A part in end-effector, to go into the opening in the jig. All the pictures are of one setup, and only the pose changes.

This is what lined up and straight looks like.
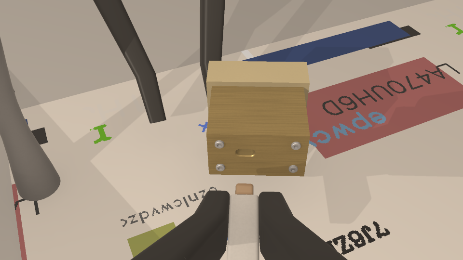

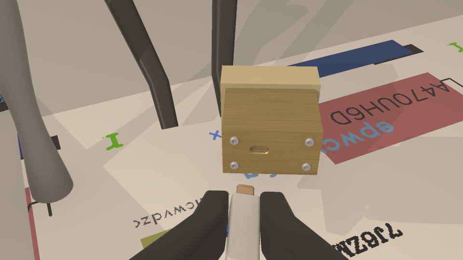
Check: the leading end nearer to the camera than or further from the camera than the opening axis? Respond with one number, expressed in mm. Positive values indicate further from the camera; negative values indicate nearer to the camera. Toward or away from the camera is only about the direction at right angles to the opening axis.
1.1

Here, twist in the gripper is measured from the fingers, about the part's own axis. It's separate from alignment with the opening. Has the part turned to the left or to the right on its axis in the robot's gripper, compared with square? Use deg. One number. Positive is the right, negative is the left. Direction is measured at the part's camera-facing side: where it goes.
9

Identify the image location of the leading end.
[245, 187]

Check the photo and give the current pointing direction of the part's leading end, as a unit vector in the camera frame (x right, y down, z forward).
[0.06, -0.62, 0.78]

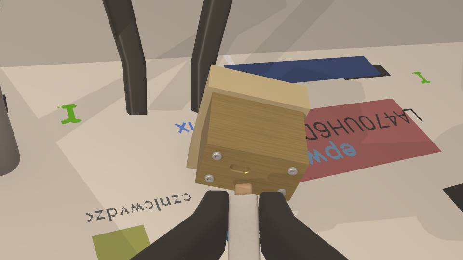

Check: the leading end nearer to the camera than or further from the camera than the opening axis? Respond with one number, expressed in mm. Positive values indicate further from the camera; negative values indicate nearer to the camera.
-0.3

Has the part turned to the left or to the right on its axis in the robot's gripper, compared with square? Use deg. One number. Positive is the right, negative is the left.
-5

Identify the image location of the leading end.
[243, 185]

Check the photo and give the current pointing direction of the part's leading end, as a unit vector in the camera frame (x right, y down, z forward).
[0.01, -0.67, 0.74]

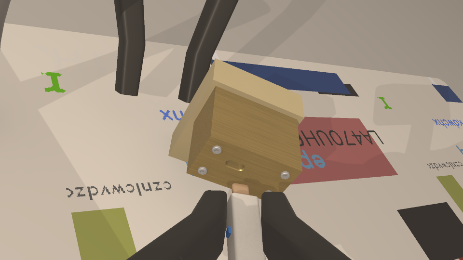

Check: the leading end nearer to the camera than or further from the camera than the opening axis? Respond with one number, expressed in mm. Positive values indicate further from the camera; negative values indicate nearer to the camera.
-0.9

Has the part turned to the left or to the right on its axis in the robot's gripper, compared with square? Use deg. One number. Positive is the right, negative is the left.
18

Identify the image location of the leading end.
[240, 186]

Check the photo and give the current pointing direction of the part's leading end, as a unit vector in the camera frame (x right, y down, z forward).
[-0.05, -0.66, 0.75]

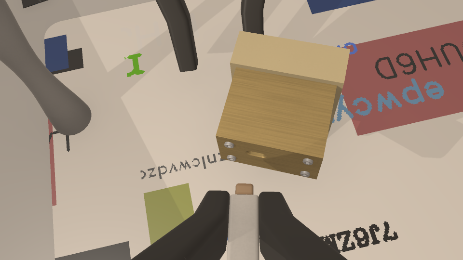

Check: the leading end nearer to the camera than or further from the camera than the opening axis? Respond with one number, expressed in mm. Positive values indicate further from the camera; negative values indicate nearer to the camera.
-0.2

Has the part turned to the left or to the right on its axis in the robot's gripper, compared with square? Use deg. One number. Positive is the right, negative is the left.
0

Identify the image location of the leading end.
[244, 185]

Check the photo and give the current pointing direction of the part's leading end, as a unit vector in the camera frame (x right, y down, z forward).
[0.04, -0.68, 0.73]

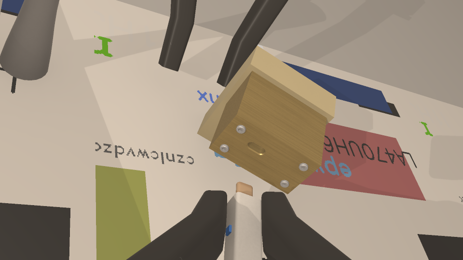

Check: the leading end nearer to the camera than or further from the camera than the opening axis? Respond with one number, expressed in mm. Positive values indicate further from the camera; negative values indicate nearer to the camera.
1.9

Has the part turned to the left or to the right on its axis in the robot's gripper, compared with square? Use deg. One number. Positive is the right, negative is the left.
28

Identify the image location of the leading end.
[244, 185]

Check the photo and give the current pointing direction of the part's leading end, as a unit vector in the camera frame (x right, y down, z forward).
[0.04, -0.68, 0.73]
